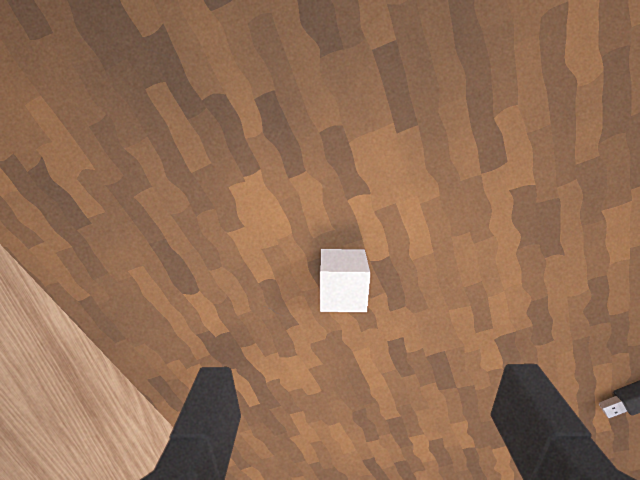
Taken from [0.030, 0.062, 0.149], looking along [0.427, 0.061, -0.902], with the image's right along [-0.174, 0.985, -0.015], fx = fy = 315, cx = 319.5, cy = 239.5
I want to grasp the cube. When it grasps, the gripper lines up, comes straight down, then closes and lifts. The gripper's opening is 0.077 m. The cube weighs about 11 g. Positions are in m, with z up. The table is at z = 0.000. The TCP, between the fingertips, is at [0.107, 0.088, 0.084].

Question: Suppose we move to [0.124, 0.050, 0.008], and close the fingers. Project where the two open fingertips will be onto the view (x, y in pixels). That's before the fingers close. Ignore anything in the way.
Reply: [200, 280] and [344, 277]

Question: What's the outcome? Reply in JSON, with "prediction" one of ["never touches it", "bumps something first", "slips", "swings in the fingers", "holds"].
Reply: {"prediction": "bumps something first"}

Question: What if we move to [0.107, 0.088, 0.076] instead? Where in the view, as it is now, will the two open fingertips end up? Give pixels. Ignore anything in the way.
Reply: [243, 370] and [483, 368]

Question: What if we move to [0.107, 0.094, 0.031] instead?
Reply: [279, 292] and [450, 290]
